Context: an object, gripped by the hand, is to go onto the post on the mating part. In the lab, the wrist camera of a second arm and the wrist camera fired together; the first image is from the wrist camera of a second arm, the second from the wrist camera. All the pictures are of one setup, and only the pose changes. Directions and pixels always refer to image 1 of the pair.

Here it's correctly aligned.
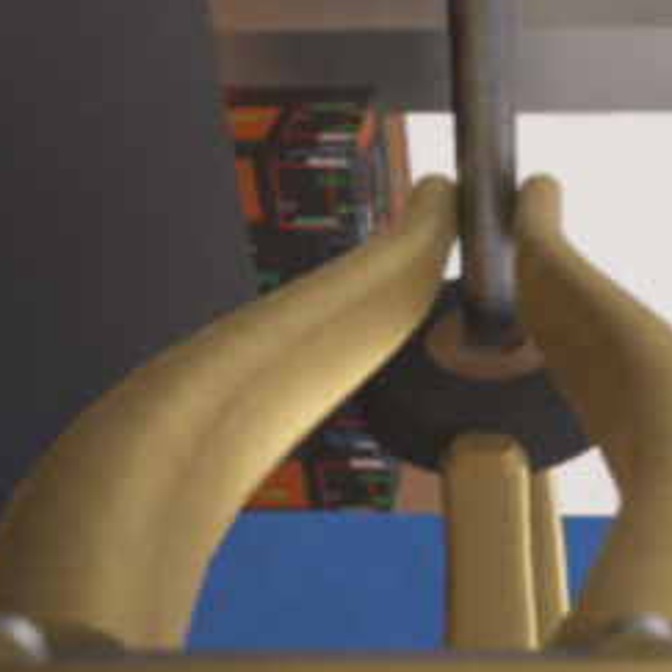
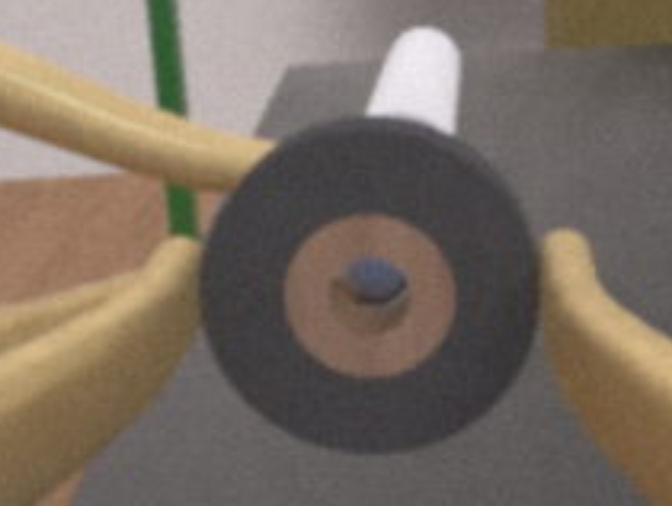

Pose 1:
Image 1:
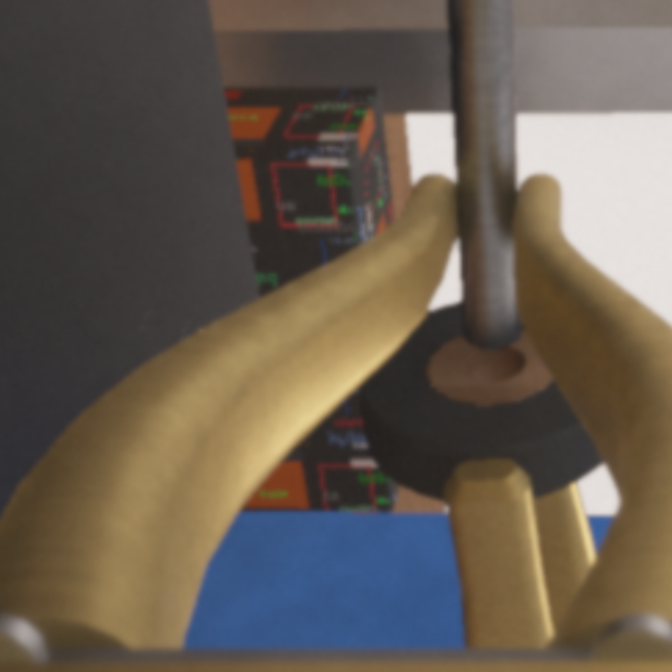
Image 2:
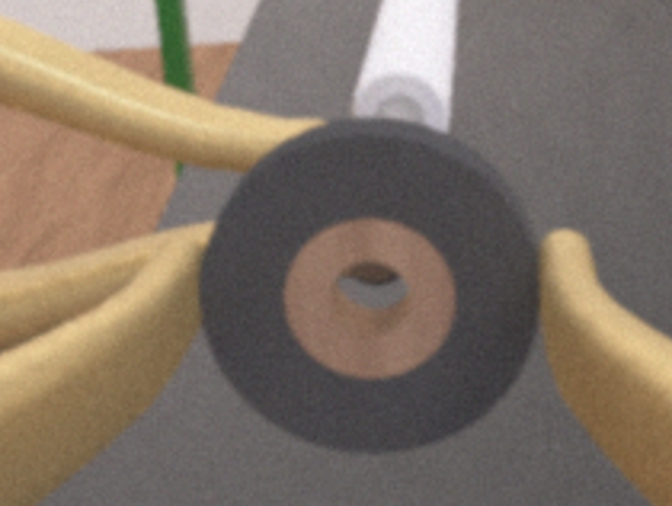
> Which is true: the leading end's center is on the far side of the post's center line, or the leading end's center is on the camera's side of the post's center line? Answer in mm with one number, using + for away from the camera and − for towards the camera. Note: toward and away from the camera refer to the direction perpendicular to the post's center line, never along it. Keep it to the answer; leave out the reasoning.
0.4
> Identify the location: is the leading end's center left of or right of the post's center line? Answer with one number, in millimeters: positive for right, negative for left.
0.1
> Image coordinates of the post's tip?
(492,337)
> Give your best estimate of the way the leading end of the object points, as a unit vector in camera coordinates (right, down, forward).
[-0.04, -0.92, -0.40]

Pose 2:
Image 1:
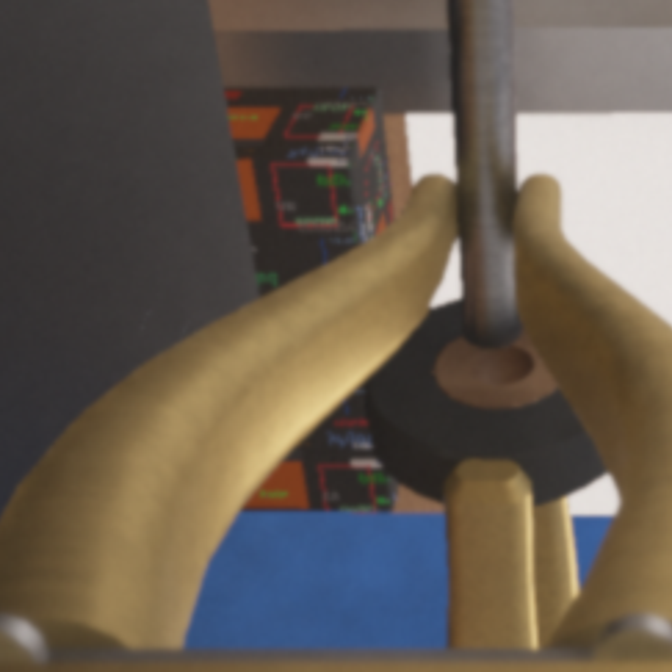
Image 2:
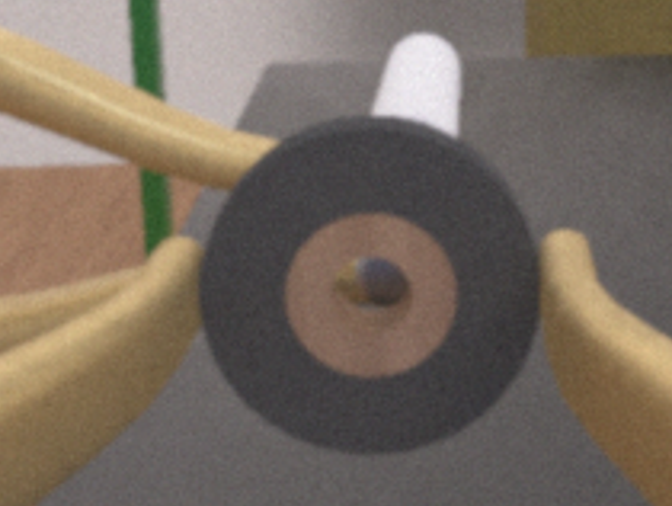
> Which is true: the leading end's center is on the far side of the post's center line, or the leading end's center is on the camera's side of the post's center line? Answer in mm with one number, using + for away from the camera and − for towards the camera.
-1.9
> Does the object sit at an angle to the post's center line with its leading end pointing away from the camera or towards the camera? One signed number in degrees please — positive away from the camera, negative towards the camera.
-2
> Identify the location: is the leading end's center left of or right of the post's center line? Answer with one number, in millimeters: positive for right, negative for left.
1.2
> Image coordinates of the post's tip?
(492,337)
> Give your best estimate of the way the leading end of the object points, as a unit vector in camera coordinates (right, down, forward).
[-0.01, -0.90, -0.43]

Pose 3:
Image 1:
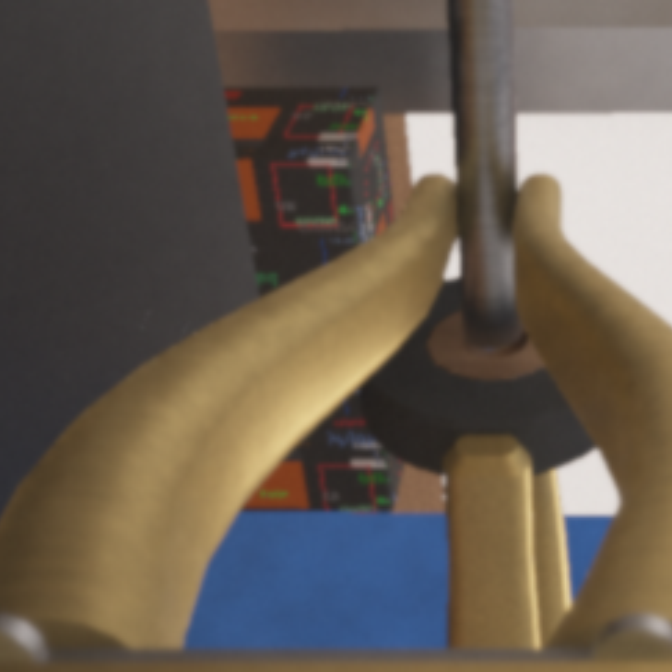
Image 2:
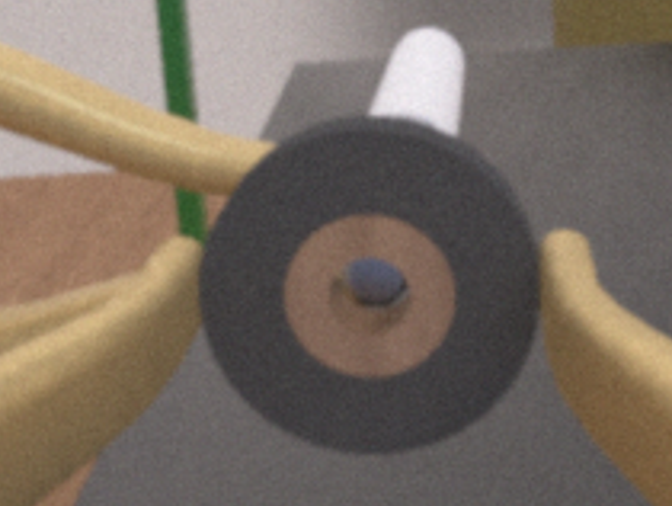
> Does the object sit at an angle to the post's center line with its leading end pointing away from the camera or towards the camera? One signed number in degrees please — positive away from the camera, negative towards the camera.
0
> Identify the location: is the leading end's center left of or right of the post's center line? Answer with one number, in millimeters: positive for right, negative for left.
0.4
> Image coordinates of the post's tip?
(492,337)
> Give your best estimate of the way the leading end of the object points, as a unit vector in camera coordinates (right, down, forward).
[0.00, -0.91, -0.40]
